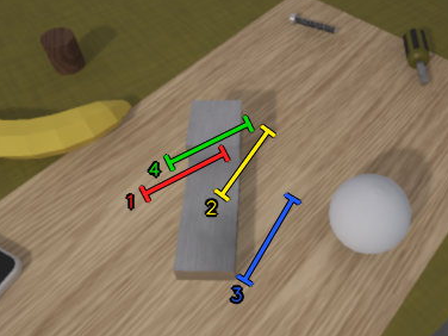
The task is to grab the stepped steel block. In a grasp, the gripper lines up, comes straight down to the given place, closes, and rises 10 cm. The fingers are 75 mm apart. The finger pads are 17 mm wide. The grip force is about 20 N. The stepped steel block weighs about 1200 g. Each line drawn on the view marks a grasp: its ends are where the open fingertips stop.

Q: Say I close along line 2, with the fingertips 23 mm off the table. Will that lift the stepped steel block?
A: No
